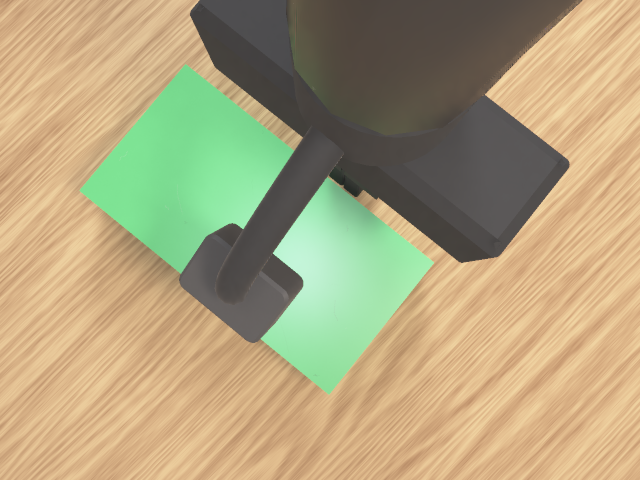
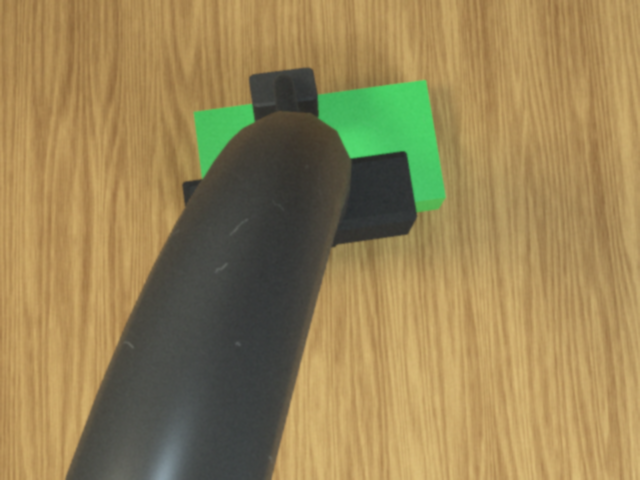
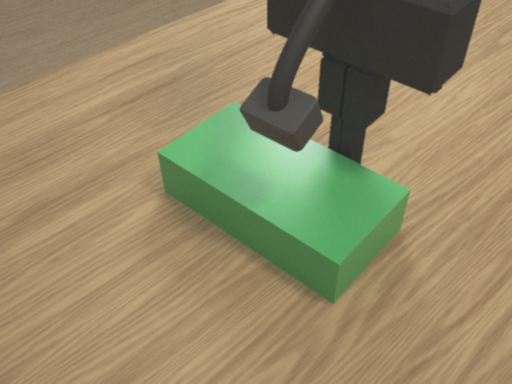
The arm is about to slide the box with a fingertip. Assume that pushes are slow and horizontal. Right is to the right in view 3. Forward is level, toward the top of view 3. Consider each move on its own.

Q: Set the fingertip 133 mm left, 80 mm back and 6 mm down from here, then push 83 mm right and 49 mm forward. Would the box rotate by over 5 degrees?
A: No

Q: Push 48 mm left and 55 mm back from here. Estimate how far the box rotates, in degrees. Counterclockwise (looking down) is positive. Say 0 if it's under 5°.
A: -20

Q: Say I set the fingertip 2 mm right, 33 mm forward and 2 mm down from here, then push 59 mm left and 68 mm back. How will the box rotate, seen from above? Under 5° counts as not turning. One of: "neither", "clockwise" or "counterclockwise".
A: neither

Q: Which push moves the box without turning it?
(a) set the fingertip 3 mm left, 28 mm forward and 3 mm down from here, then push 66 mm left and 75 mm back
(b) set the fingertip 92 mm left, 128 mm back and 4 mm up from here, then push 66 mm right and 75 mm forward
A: (a)

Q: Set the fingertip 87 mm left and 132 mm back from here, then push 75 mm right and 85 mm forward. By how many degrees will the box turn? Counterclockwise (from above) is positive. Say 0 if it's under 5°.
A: 35

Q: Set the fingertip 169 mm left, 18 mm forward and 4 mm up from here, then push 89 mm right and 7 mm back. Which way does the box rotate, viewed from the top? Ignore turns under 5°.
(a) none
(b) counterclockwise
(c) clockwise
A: c

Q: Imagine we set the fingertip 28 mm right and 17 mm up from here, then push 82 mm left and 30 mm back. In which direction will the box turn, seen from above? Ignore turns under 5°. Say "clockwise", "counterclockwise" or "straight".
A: straight

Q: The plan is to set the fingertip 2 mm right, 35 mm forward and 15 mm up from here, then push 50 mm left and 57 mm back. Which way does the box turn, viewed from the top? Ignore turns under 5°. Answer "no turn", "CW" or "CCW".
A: no turn

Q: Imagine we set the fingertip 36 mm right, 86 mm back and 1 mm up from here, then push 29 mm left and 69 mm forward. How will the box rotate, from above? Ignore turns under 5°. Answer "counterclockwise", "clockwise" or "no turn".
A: counterclockwise

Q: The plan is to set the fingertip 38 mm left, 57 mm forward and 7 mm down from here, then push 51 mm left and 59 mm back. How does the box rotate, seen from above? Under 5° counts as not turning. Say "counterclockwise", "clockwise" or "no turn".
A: counterclockwise

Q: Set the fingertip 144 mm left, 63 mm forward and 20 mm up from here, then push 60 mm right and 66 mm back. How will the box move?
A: It slides along with almost no turn.

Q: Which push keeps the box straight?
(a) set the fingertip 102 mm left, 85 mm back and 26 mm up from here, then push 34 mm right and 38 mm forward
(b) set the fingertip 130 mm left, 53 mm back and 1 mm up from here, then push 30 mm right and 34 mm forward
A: (a)
